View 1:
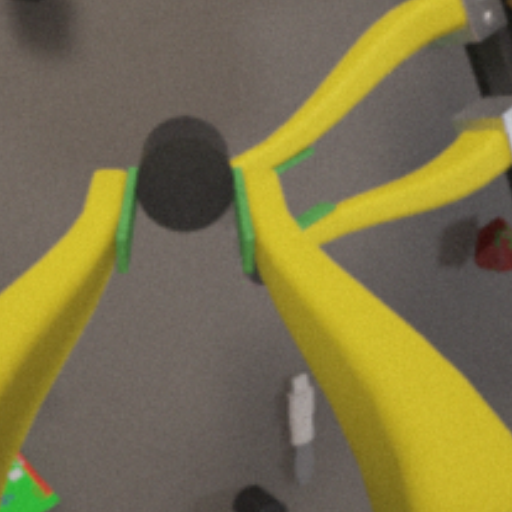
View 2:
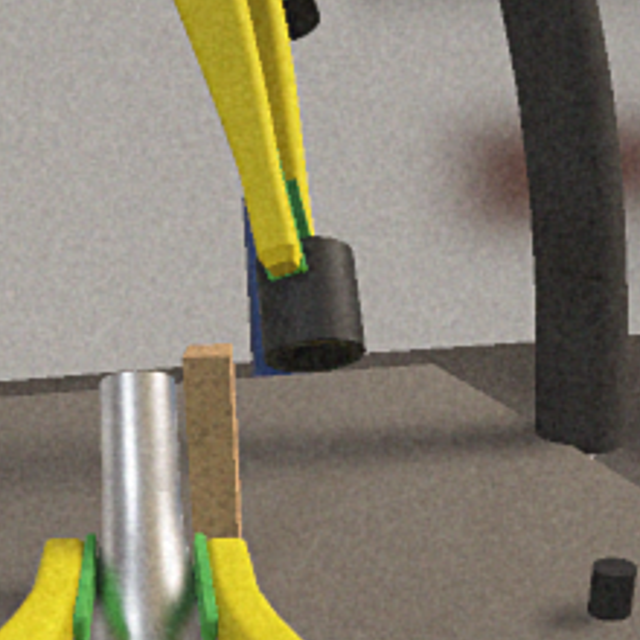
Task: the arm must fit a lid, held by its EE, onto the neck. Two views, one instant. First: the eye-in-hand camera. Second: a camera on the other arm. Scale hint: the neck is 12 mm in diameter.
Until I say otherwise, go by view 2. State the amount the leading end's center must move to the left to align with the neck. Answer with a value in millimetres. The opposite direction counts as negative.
29.2
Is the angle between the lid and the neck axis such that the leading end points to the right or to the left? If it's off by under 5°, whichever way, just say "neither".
neither
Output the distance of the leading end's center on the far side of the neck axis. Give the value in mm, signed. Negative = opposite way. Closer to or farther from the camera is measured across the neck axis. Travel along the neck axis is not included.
9.4
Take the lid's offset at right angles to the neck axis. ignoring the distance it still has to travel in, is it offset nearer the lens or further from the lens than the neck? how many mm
further from the lens, 9.4 mm
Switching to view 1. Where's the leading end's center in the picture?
[185, 158]
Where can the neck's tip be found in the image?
[264, 264]
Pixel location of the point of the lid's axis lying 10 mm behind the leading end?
[185, 172]
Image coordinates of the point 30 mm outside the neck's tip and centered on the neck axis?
[281, 330]
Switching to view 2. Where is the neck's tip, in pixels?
[137, 381]
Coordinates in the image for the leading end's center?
[315, 357]
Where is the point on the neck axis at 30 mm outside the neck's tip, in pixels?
[130, 213]
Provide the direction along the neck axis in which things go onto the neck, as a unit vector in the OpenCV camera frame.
[0.04, 0.96, -0.27]
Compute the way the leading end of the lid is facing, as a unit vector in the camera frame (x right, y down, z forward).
[0.04, 0.96, -0.27]
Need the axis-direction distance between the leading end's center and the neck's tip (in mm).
5.1
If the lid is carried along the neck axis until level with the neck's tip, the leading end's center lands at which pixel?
[318, 386]
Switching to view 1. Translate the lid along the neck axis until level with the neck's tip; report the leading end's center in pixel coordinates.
[185, 151]
